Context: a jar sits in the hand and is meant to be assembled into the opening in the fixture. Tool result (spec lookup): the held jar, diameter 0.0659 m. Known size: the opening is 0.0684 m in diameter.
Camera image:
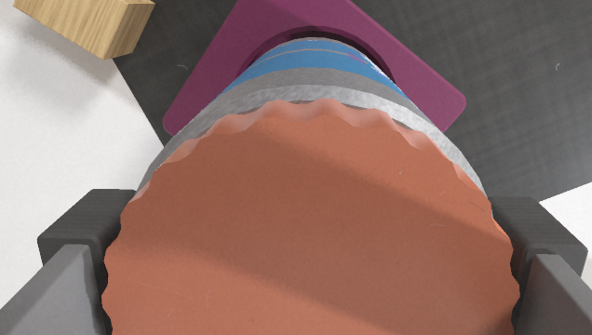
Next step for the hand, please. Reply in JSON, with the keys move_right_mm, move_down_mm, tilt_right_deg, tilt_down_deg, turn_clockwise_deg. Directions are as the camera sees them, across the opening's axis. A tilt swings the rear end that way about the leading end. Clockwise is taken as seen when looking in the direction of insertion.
{"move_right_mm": 0.3, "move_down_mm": -0.5, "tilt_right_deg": 0, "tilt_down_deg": 0, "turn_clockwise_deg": 0}
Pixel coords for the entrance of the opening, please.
(313, 117)
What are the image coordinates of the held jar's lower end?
(313, 122)
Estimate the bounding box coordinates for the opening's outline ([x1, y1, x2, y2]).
[233, 31, 395, 192]
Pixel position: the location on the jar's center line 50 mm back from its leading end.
(312, 158)
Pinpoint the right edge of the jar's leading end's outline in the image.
(389, 122)
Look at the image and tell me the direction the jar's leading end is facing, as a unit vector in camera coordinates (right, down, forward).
[0.02, -0.38, 0.93]
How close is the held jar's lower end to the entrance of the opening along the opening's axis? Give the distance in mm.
Can't tell exactly from nearly end-on: roughly 0 to 16 mm. A side view would help.
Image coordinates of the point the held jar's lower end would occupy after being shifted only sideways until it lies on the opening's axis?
(313, 120)
